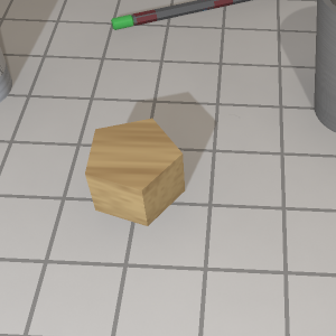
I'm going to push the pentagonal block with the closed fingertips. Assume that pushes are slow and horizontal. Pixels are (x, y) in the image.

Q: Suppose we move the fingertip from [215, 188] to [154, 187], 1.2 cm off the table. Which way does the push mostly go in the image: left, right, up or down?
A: left

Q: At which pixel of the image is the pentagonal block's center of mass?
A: [135, 171]

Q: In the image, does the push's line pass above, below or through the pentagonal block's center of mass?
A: Below it

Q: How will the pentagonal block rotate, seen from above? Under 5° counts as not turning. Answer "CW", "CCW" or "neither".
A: CW
